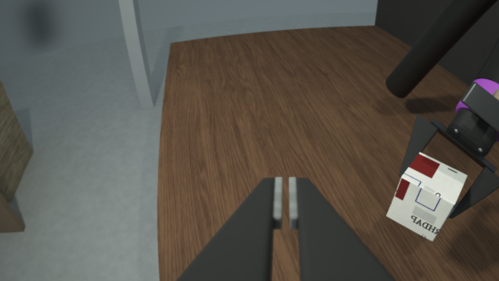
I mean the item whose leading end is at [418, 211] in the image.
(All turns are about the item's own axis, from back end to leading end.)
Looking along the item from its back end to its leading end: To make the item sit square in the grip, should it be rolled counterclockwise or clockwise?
counterclockwise
